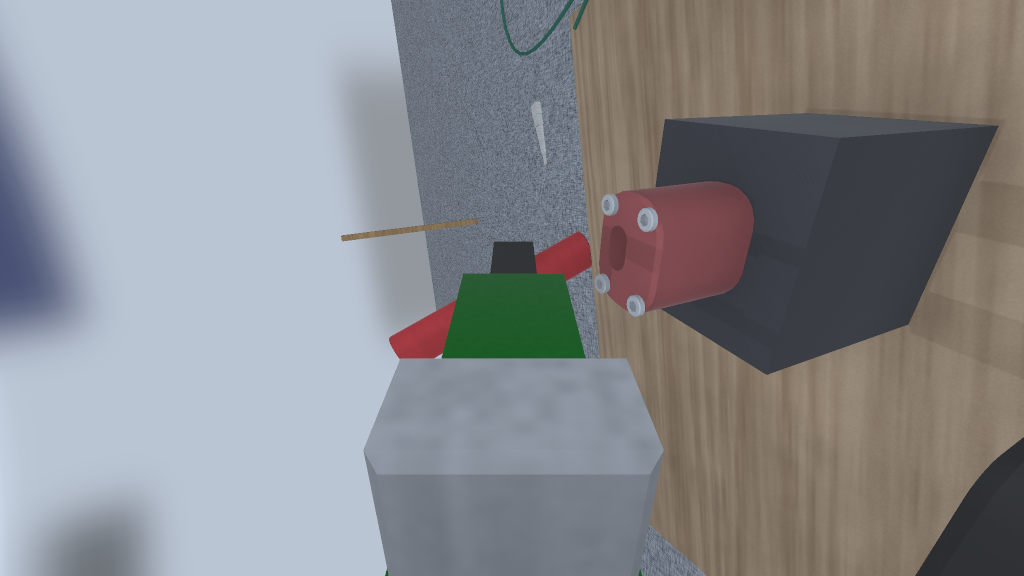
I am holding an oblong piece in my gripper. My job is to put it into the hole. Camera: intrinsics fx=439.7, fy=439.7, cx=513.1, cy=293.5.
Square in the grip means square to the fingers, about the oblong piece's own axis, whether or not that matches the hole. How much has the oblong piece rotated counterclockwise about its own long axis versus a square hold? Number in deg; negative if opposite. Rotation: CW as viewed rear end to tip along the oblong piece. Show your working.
Across its tip, its midline runs from (578, 243) to (591, 254)
Square in the fingers, that would run from (579, 245) to (590, 252)
So it's rolled about 14° clockwise
So: -14
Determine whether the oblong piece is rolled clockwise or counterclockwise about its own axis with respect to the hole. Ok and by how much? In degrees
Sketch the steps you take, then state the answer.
Across its tip, its midline runs from (578, 243) to (591, 254)
Matched to the hole, that would run from (579, 245) to (590, 252)
So it's rolled about 14° clockwise
So: clockwise, 14°
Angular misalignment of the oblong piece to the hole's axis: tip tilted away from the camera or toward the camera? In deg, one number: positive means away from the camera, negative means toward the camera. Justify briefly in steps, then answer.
If it were straight, the oblong piece would be seen about 58° from end-on
It's seen about 69° from end-on
Its rear end leans 69 - 58 = 11° away from the camera, so its tip points toward the camera
So: -11
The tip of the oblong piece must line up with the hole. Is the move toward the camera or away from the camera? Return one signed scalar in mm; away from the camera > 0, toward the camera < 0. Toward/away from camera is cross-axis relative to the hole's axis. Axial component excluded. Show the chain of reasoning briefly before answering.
Tip at (584, 249), hole at (617, 248)
Gap along the axis ≈ 8.7 mm
Pushed straight in, it lands at (606, 245)
Its miss has a component of 10.0 px away from the camera
Scale that way ≈ 1.77 px/mm
Offset = 10.0 / 1.77 = 5.6 mm
So: -5.6
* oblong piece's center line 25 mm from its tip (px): (520, 285)
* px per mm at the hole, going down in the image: 3.0
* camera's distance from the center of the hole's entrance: 14.9 cm
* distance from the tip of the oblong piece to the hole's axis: 5.9 mm
